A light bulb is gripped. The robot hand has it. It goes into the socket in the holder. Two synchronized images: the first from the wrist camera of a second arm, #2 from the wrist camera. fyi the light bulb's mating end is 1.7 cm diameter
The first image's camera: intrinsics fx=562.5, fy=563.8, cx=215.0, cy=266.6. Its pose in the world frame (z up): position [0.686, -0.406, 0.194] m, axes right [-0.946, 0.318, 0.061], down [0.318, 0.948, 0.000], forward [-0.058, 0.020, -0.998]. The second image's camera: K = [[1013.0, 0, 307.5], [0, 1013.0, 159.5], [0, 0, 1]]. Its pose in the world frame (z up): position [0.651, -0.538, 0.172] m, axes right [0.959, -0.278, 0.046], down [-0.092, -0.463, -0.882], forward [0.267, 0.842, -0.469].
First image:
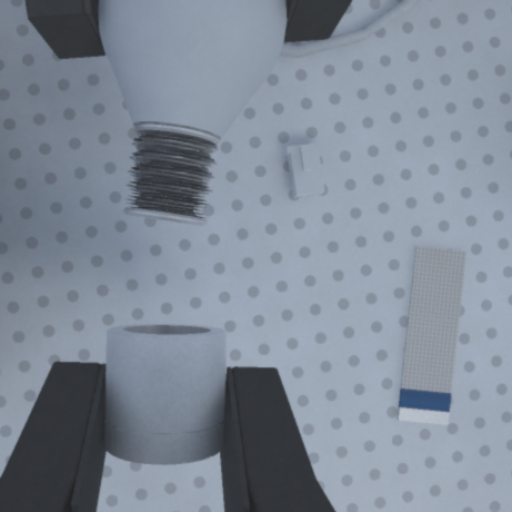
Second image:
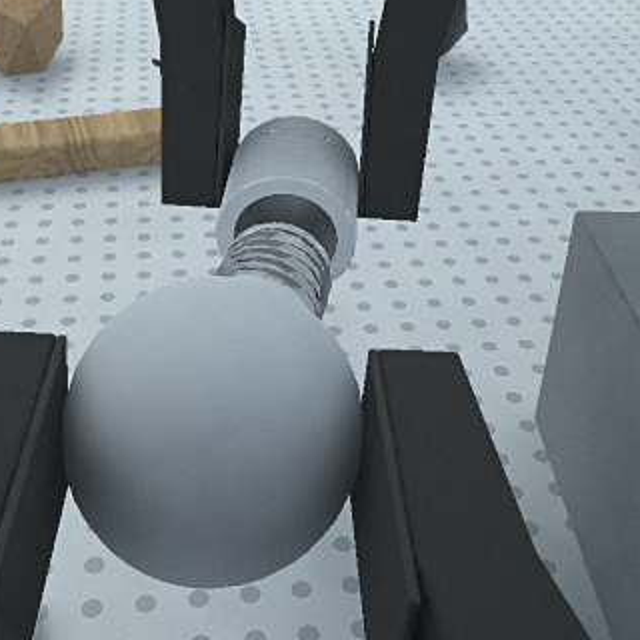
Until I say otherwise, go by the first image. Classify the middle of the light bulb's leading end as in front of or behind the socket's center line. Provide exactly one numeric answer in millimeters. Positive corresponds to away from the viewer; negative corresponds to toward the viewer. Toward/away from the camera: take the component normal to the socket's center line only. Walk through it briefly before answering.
The first image: leading end at [164, 220], socket at [167, 329]
The second image: leading end at [279, 269], socket at [285, 238]
Let g be the gap along the axis, d the offset away from the first image's camera, and s the offset to the right in the first image
s ≈ -0.9 mm
In the first image it looks 21.0 mm out along the axis: 0.99 g + 0.1 d = 21.0
In the second image it looks 4.6 mm out along the axis: 0.55 g + 0.83 d + 0.1 s = 4.6
Solving: g = 22.1 mm, d = -9.0 mm
So: -9.0

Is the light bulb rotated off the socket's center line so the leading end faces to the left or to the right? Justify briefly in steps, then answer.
Leading end at [164, 220]
30 mm back along its center line: [187, 63]
If it were straight, that would be at [168, 65]
The difference has a component of 18.4 px to the right
At about 5.22 px/mm, that's 18.4 / 5.22 = 3.5 mm
Its rear end leans asin(3.5 / 30) = 7° that way, so its leading end points to the left
So: Left

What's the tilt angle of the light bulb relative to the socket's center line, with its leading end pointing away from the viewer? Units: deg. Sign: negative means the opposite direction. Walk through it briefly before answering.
Leading end at [164, 220]
30 mm back along its center line: [187, 63]
If it were straight, that would be at [168, 65]
The difference has a component of 4.5 px toward the viewer
At about 1.9 px/mm, that's 4.5 / 1.9 = 2.4 mm
Its rear end leans asin(2.4 / 30) = 5° that way, so its leading end points away from the viewer
So: +5
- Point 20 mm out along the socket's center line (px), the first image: [169, 233]
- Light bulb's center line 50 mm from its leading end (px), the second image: [185, 497]
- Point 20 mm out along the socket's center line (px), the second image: [274, 307]
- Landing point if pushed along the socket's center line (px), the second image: [291, 196]
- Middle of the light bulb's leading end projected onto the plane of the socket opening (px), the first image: [162, 334]
